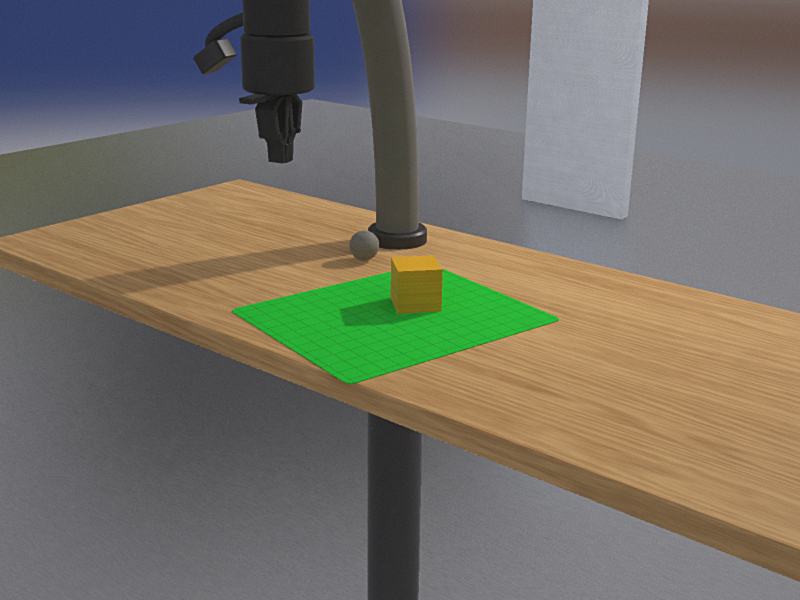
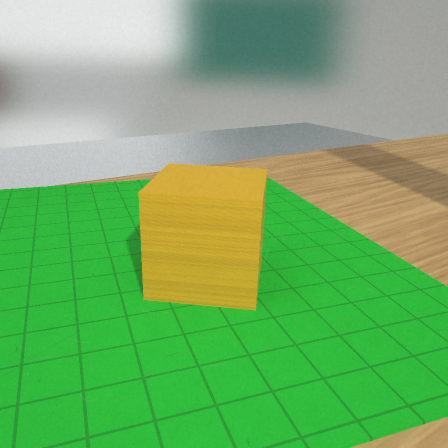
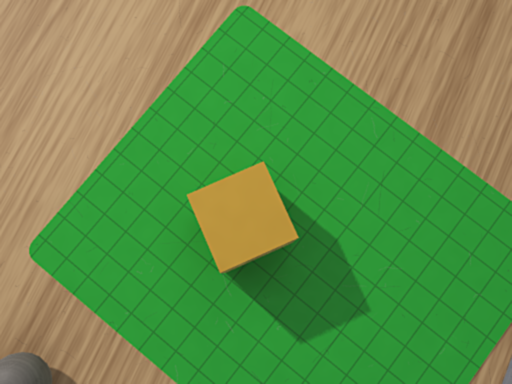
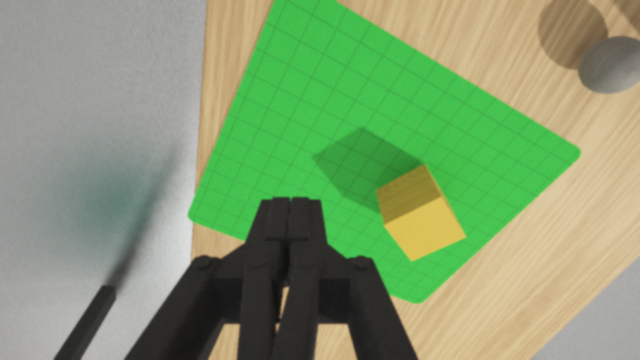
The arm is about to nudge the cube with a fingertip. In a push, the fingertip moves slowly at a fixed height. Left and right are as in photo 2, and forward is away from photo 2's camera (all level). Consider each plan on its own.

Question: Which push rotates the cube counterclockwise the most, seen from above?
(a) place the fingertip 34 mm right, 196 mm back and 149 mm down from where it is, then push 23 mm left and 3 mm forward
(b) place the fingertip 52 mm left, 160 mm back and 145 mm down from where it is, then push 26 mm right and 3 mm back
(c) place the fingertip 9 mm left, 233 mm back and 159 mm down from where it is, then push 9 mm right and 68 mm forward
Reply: (c)
